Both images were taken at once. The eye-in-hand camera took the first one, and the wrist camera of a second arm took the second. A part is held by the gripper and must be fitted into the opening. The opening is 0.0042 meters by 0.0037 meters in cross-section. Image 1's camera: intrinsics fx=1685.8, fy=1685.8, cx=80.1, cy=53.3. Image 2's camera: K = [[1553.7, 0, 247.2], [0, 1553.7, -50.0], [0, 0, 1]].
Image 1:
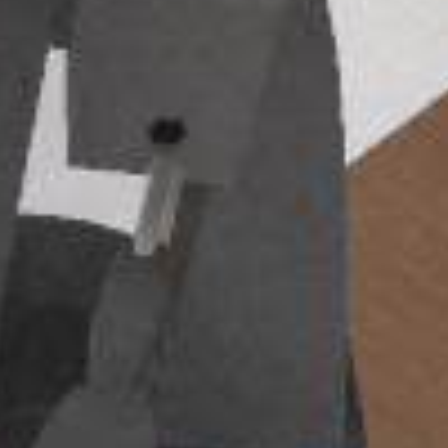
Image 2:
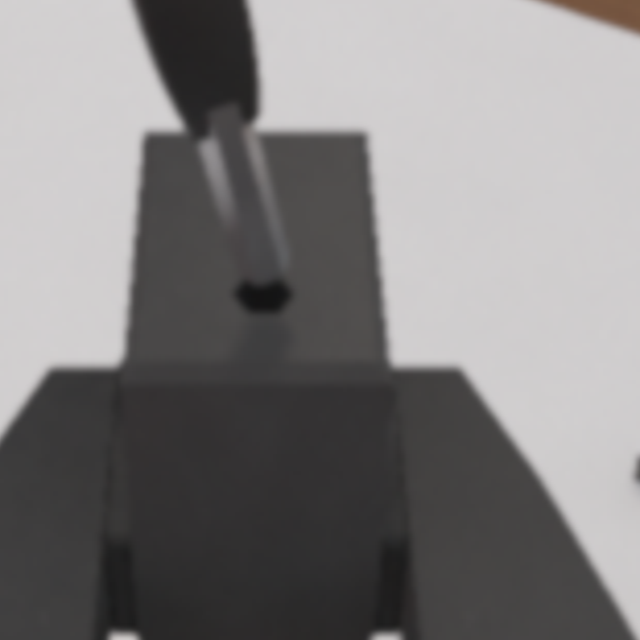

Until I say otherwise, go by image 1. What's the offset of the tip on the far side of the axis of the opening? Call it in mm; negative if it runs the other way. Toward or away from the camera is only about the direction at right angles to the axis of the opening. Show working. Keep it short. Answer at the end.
Image 1: tip at [167, 168], opening at [167, 132]
Image 2: tip at [264, 266], opening at [263, 293]
Let g be the gap along the axis, d the offset away from image 1's camera, and s the offset to the right in image 1
s ≈ -0.3 mm
In image 1 it looks 3.6 mm out along the axis: 0.66 g + 0.75 d = 3.6
In image 2 it looks 1.7 mm out along the axis: 0.7 g - 0.69 d + 0.19 s = 1.7
Solving: g = 3.9 mm, d = 1.4 mm
Answer: 1.4
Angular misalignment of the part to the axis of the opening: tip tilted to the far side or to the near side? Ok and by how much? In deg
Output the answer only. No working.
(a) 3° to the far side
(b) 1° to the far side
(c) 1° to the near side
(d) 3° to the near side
a
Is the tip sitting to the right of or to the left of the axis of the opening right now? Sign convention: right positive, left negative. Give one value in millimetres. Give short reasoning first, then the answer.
Tip at [167, 168], opening at [167, 132]
Gap along the axis ≈ 3.9 mm
Pushed straight in, it lands at [165, 142]
Its miss has a component of 3.1 px left
Scale that way ≈ 9.64 px/mm
Offset = 3.1 / 9.64 = 0.3 mm
Answer: -0.3
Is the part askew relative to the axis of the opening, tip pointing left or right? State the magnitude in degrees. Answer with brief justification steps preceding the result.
Tip at [167, 168]
30 mm back along its center line: [117, 383]
If it were straight, that would be at [186, 396]
The difference has a component of 67.7 px left
At about 11.33 px/mm, that's 67.7 / 11.33 = 6.0 mm
Its back end leans asin(6.0 / 30) = 12° that way, so its tip points right
Answer: right, 12°
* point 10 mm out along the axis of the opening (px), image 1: [173, 199]
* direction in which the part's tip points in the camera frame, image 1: [0.19, -0.58, 0.79]
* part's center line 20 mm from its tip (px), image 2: [197, 29]
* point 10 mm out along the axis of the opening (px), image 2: [264, 183]
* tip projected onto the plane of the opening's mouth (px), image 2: [264, 308]
